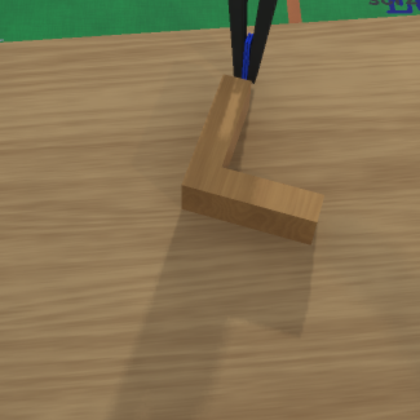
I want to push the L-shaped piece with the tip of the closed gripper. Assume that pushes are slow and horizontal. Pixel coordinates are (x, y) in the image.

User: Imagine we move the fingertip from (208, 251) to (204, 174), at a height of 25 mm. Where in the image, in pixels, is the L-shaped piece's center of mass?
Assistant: (237, 169)

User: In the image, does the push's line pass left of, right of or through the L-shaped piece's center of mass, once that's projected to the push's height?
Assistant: Left of it

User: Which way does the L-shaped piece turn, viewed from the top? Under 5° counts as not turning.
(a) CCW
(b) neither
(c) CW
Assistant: c
